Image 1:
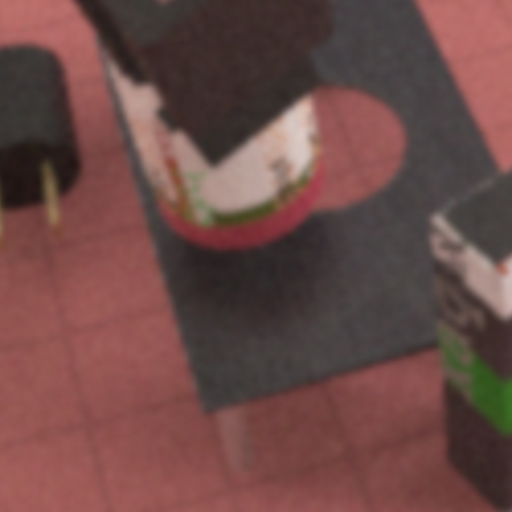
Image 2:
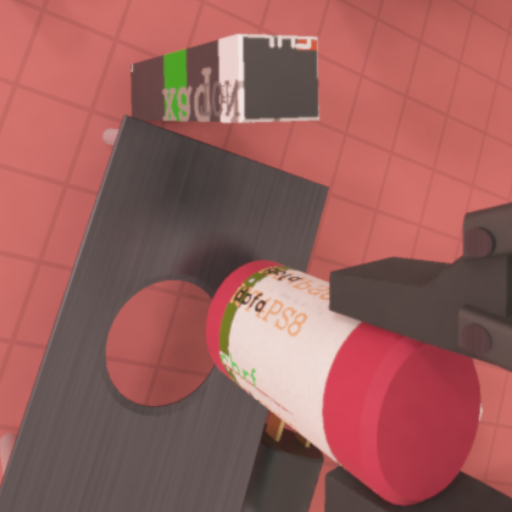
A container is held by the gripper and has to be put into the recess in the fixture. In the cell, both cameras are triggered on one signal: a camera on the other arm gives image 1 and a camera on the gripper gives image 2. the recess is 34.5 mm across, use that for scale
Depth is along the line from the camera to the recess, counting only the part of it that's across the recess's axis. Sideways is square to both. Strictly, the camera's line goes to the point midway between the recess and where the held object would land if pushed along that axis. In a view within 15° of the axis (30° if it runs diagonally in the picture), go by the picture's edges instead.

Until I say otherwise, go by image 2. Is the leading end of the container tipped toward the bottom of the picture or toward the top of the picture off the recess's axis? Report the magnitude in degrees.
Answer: down, 3°

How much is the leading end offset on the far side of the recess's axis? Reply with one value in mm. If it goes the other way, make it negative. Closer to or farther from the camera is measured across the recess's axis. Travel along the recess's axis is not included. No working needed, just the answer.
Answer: 11.9

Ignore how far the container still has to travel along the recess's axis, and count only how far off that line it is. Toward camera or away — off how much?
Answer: 11.9 mm away from the camera.

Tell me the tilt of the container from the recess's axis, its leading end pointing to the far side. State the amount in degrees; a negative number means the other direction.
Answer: -4

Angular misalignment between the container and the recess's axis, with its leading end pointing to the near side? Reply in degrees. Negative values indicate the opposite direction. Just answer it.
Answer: 4

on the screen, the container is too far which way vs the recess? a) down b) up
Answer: b

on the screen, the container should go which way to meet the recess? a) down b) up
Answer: a
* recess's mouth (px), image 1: x=320, y=142
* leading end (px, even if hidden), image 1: x=242, y=185
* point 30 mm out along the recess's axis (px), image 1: x=307, y=35
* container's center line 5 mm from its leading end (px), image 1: x=237, y=169
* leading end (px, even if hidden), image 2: x=253, y=317
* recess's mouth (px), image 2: x=168, y=344
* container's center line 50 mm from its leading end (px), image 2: x=396, y=398
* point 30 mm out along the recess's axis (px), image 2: x=215, y=394
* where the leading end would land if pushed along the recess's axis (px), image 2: x=239, y=308
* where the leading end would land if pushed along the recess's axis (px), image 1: x=247, y=213
